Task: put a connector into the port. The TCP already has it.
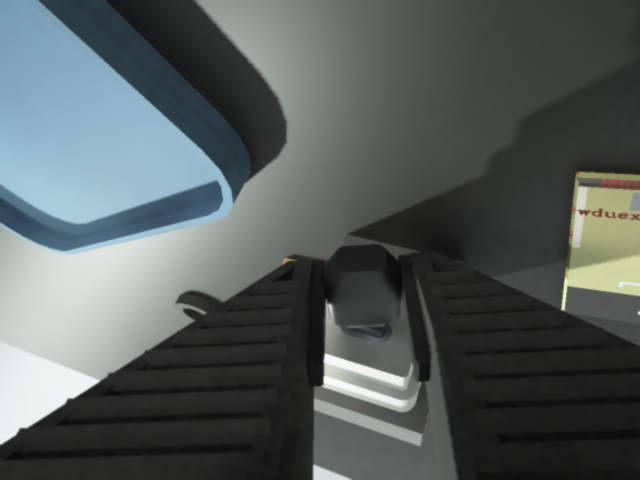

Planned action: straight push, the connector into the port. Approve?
Not yet. Turn the connector 21° clockwise, as seen from its back end. Then push it straight in.
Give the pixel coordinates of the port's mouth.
(365, 327)
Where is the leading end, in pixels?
(365, 322)
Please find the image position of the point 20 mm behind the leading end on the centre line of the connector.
(361, 271)
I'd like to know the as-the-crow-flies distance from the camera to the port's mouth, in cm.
10.7 cm
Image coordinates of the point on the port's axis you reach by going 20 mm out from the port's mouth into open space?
(360, 280)
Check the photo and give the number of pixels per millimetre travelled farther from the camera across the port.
4.6
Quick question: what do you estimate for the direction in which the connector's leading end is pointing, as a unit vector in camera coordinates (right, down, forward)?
[0.10, 0.55, 0.83]
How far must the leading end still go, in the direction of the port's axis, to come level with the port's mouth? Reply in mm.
2.5 mm
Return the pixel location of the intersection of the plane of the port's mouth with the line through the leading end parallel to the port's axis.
(365, 327)
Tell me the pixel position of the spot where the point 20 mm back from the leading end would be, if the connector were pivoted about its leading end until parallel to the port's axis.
(359, 272)
